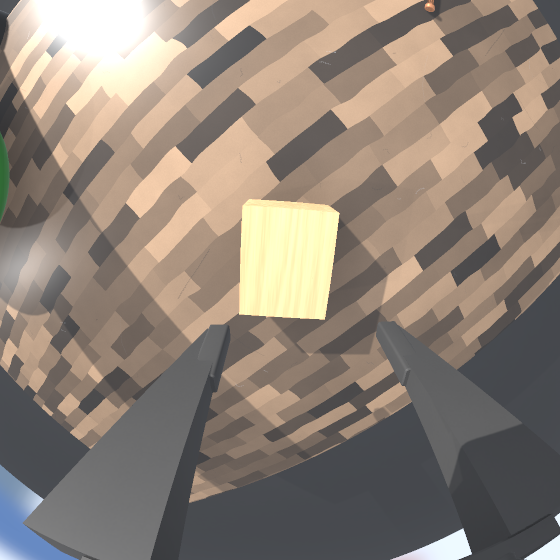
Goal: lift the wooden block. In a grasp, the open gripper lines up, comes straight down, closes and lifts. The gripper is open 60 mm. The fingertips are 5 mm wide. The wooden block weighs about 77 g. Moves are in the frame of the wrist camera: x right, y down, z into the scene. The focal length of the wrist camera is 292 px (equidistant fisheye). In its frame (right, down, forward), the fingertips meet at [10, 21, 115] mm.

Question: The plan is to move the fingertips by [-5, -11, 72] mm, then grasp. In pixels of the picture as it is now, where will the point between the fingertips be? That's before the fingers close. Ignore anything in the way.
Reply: [287, 295]

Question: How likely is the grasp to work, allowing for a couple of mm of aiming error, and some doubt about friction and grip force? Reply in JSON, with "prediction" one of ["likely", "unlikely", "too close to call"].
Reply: {"prediction": "too close to call"}
